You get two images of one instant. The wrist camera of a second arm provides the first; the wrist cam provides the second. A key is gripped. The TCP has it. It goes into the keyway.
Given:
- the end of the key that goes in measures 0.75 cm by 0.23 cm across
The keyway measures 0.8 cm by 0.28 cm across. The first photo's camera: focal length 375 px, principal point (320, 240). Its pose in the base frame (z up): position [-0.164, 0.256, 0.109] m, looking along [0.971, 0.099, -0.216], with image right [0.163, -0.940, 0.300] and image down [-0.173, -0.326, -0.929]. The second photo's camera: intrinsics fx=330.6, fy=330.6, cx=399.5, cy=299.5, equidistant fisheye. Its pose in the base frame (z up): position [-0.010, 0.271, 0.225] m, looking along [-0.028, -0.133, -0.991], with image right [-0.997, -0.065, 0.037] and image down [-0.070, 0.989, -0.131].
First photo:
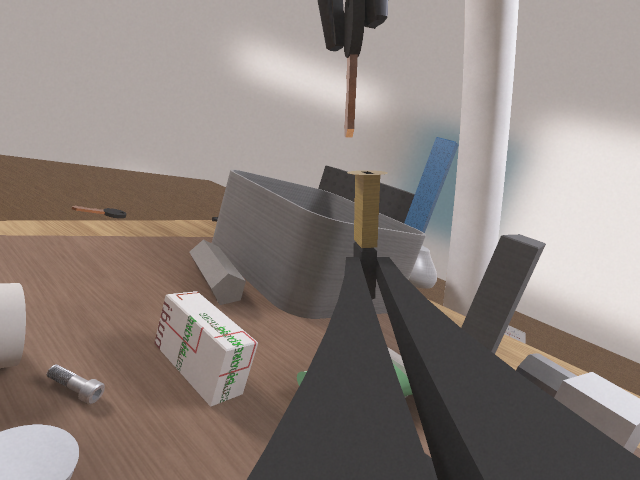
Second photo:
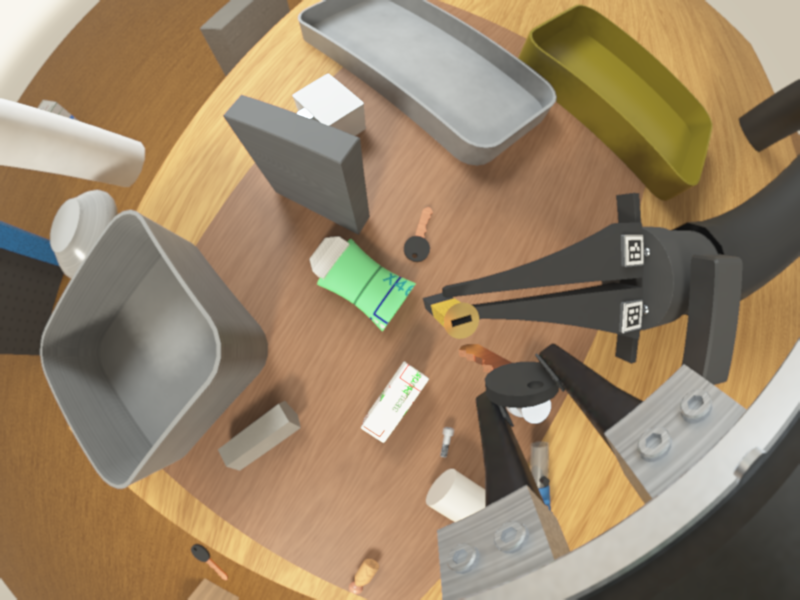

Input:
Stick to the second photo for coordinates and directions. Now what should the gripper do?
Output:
Swing the key's tail end 8° left, pivoting on its leading end. Twist it 5° counterclockwise, as seen from its tail end. Shift the key 2.3 mm right and 6.5 mm up in the image. Then slide it straight in.

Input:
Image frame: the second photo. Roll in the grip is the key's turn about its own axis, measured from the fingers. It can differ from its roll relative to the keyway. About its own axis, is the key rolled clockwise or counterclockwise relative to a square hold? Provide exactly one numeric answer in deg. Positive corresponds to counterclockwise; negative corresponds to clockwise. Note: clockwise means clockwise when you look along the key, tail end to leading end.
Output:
-30
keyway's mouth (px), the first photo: (367, 172)
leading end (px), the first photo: (348, 136)
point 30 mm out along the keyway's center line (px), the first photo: (370, 75)
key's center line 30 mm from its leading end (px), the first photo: (352, 34)
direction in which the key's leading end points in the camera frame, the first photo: [-0.01, 0.91, 0.42]
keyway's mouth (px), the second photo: (461, 320)
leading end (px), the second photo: (464, 347)
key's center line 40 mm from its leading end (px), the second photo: (539, 393)
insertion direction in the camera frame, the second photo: [-0.13, -0.17, 0.98]
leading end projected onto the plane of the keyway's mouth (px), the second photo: (454, 338)
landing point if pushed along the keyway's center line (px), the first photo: (348, 171)

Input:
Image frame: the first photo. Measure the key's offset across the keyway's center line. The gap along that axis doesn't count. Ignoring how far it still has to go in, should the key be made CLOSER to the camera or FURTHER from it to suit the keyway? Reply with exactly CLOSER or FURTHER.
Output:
CLOSER

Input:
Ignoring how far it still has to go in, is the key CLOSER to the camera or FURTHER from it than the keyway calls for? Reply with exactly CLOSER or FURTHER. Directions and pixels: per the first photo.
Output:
FURTHER
